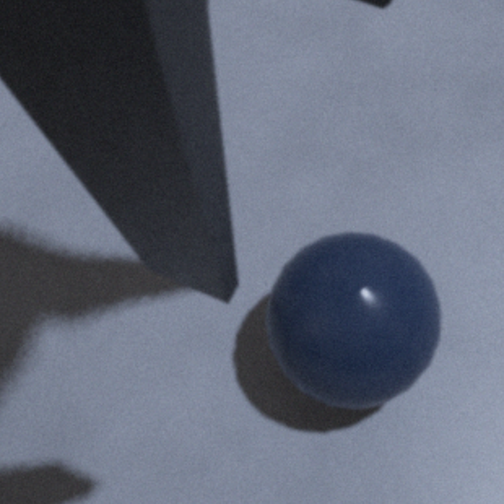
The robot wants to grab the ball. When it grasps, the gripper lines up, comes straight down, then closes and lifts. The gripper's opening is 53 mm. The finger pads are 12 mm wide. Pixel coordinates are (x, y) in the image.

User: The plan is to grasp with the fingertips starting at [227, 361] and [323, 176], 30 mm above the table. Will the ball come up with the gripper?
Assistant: No
